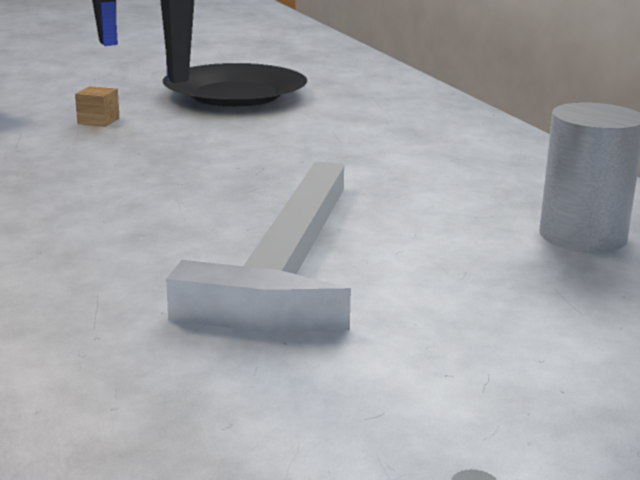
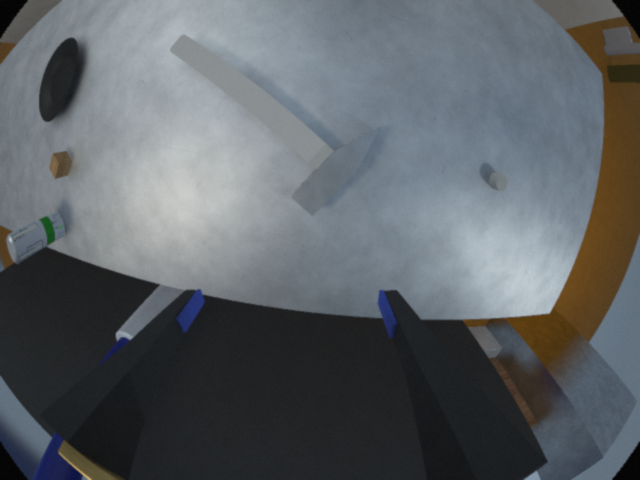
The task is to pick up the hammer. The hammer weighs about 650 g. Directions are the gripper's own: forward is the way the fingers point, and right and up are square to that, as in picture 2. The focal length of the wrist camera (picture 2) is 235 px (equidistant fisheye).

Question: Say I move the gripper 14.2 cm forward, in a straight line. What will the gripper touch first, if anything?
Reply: Nothing

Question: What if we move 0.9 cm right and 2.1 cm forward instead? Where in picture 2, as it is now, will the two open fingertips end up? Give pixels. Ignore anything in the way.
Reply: [230, 277] and [385, 275]

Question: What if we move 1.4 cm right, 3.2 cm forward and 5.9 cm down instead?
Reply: [256, 335] and [377, 334]
